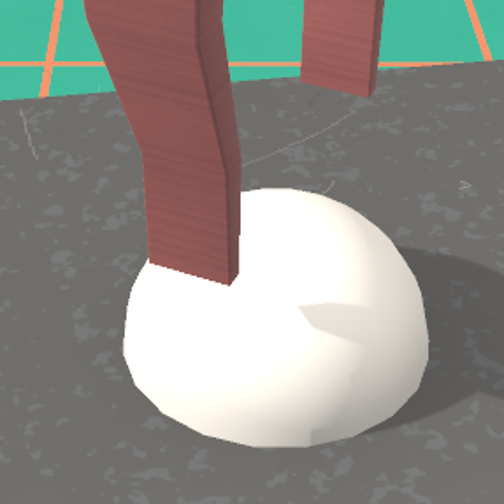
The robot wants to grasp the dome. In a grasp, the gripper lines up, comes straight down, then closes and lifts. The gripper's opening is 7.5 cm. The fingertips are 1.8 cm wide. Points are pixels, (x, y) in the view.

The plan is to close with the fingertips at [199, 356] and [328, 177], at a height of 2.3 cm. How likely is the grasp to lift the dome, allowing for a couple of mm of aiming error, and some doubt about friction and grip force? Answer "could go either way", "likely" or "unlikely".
unlikely
